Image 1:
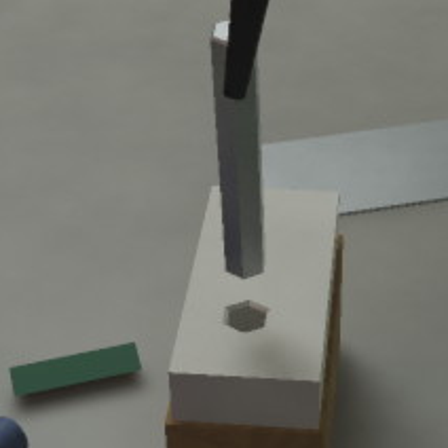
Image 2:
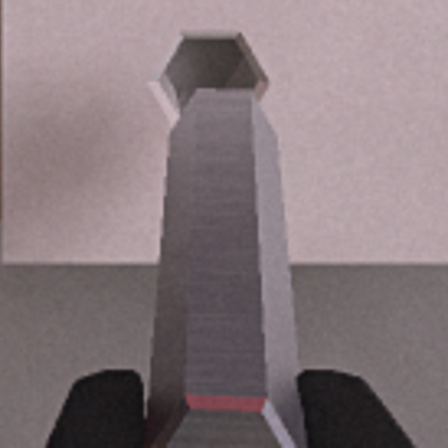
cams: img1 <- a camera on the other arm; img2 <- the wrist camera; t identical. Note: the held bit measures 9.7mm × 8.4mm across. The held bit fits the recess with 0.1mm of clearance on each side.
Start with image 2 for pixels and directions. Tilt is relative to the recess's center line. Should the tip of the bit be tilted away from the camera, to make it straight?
No

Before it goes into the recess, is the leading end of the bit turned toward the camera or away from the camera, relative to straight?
away

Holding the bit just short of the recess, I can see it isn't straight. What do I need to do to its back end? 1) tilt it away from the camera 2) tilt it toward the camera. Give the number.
1

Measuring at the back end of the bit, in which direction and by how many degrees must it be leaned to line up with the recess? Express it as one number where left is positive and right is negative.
-5.0°

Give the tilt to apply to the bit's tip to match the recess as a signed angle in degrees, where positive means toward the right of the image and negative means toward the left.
-5.0°
